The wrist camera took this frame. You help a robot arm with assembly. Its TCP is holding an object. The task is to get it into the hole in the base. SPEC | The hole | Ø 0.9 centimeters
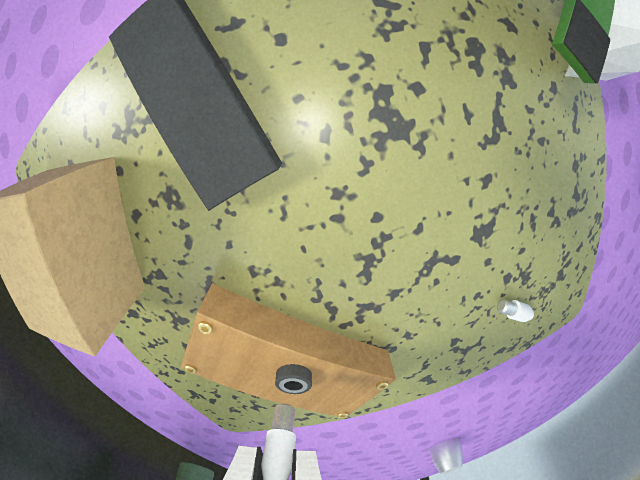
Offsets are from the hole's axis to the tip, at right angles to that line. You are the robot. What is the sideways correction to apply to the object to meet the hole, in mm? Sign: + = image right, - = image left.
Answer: +3 mm

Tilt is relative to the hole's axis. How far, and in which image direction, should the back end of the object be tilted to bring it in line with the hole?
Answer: 3° to the right

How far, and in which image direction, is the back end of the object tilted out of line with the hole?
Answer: 3° to the left

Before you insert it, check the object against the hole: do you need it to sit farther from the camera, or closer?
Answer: Farther

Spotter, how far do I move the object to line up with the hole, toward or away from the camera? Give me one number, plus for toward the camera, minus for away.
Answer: -3 mm
